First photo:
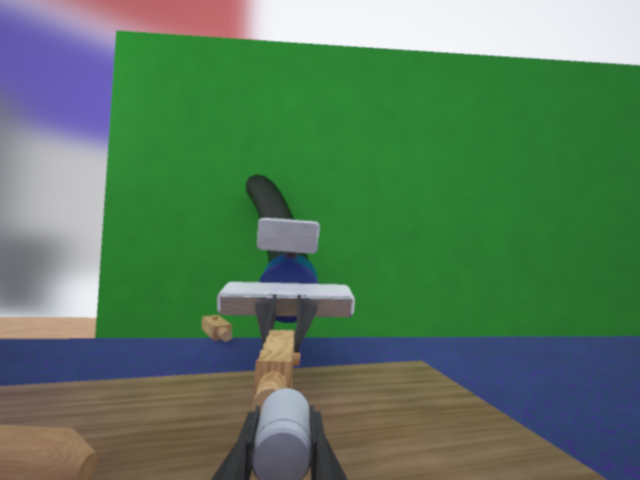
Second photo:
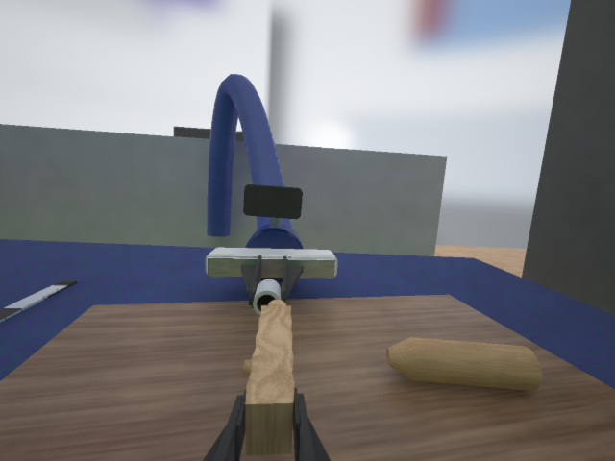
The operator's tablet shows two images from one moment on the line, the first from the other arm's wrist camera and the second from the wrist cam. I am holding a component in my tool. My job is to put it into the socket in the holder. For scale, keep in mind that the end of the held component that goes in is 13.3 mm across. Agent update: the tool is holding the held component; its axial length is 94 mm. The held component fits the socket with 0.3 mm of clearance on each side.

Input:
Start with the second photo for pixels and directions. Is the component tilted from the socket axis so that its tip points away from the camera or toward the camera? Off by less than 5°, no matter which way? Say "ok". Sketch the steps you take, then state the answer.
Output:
If it were straight, the component would be seen about 23° from end-on
It's seen about 26° from end-on
Its rear end leans 26 - 23 = 3° away from the camera, so its tip points toward the camera
So: ok
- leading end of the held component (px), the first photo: (268, 404)
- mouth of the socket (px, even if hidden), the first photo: (285, 412)
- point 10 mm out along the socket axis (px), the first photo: (286, 399)
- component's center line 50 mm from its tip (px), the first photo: (277, 364)
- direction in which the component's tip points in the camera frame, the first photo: [0.08, -0.09, -0.99]
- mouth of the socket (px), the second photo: (266, 303)
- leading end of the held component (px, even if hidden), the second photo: (277, 308)
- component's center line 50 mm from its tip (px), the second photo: (274, 353)
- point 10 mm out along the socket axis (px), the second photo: (265, 309)
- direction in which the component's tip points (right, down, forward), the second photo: [-0.09, -0.18, 0.98]
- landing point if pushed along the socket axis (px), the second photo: (277, 304)
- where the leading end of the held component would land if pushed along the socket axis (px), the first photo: (266, 413)
